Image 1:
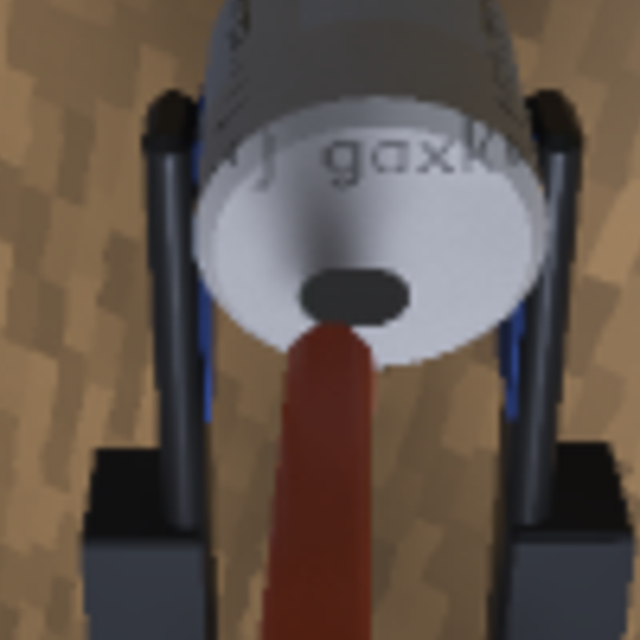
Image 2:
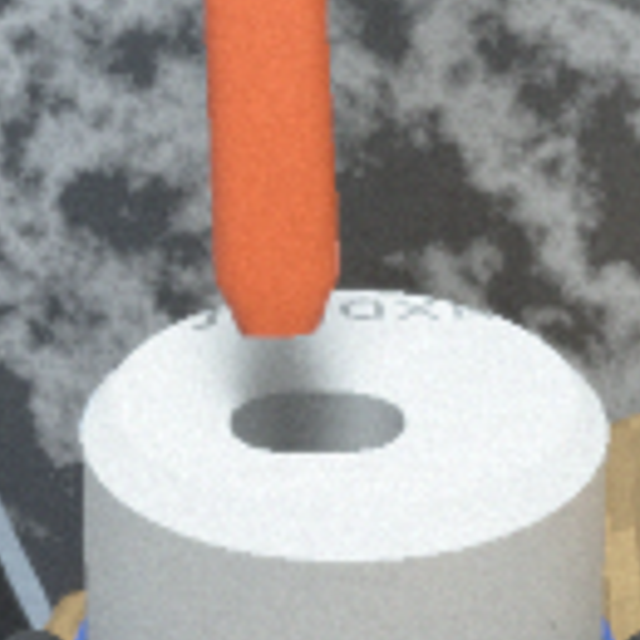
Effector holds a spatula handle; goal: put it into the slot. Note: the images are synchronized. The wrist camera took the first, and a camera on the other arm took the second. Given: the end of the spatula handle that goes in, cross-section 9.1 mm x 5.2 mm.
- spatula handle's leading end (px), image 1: (331, 336)
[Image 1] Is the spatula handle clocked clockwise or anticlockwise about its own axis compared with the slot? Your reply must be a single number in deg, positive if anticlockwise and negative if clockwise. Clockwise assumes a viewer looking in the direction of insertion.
-0.2
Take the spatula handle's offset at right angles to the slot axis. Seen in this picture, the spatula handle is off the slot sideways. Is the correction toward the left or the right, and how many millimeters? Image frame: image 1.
Toward the right, 2.7 mm
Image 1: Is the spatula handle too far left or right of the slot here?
left
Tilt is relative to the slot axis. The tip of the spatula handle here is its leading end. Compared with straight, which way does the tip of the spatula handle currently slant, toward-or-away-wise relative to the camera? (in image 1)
Away from the camera
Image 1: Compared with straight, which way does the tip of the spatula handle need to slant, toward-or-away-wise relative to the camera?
Toward the camera
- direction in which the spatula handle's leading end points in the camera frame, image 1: [0.03, -0.30, 0.95]
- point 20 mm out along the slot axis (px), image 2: (316, 148)
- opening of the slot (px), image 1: (354, 297)
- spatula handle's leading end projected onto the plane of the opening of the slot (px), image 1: (330, 296)
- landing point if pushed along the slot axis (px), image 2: (279, 419)
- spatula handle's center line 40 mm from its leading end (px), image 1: (319, 569)
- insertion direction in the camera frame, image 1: [-0.02, -0.54, 0.84]
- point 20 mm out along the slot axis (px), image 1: (361, 433)
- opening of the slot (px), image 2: (317, 420)
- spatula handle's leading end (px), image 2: (279, 333)
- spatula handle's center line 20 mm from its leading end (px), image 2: (267, 53)
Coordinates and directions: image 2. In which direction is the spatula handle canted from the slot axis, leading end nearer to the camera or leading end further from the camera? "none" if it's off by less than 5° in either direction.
nearer
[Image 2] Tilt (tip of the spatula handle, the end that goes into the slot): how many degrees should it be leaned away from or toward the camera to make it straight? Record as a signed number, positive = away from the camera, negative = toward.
15.6°
